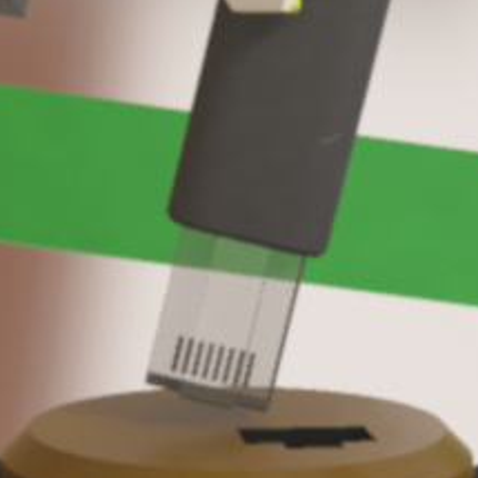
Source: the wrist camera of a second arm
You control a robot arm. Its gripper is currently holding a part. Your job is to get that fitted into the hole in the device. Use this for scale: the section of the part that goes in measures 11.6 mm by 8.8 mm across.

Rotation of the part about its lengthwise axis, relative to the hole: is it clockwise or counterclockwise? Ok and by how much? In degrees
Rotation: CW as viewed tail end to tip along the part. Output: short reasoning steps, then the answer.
Across its tip, its midline runs from (146, 377) to (267, 406)
Matched to the hole, that would run from (146, 378) to (266, 404)
So it's rolled about 7° clockwise
Answer: Clockwise, 7 degrees
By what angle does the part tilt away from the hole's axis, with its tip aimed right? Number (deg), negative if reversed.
-13
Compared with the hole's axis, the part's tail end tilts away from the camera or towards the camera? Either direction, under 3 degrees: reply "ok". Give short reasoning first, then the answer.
If it were straight, the part would be seen about 80° from end-on
It's seen about 79° from end-on
Its tail end leans 80 - 79 = 1° towards the camera, so its tip points away from the camera
Answer: ok
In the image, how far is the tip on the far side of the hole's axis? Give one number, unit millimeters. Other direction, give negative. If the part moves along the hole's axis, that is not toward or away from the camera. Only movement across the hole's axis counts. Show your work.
Tip at (206, 391), hole at (306, 434)
Gap along the axis ≈ 2.6 mm
Pushed straight in, it lands at (206, 418)
Its miss has a component of 15.5 px away from the camera
Scale that way ≈ 2.21 px/mm
Offset = 15.5 / 2.21 = 7.0 mm
Answer: +7.0
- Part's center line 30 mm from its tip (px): (284, 77)
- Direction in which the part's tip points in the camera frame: [-0.24, 0.96, 0.11]
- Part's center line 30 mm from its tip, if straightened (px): (208, 68)
